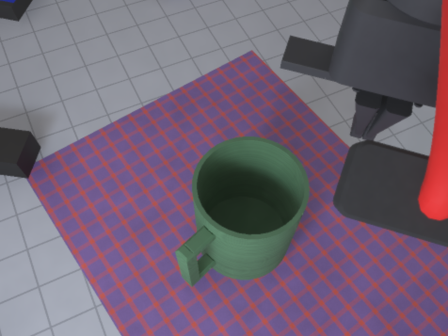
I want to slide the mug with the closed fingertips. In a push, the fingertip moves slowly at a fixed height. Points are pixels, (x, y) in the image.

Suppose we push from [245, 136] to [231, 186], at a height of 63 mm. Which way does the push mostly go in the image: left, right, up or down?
down

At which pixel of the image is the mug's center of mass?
[241, 221]

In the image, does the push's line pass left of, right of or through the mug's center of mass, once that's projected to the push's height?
Left of it

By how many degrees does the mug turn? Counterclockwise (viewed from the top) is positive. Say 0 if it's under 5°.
7
